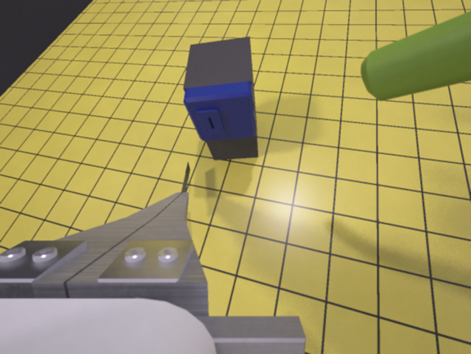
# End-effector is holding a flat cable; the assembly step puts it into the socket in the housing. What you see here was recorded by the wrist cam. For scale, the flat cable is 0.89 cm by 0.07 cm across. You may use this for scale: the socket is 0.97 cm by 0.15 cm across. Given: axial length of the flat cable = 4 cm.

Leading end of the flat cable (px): (189, 165)
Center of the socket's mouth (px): (211, 123)
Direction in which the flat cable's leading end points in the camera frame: [0.04, -0.80, 0.60]
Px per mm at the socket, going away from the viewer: 1.2
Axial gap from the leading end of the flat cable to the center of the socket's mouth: 0.003 m
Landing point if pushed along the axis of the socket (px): (189, 162)
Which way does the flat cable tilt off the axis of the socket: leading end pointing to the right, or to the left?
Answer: Right
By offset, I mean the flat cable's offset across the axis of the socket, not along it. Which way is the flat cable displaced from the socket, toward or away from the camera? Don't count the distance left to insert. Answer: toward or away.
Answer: away
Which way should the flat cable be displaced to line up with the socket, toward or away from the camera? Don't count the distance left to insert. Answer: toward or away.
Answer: toward
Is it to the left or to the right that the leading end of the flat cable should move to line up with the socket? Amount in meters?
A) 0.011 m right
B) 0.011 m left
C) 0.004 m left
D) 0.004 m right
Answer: A
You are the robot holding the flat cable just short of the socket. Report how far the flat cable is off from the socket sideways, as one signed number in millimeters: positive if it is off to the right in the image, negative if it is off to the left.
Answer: -11 mm
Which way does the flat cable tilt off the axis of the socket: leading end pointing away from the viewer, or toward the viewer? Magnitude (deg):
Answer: 9.3 degrees away
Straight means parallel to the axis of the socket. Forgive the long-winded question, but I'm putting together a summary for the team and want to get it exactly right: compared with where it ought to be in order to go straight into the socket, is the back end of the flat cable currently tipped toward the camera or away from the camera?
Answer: Toward
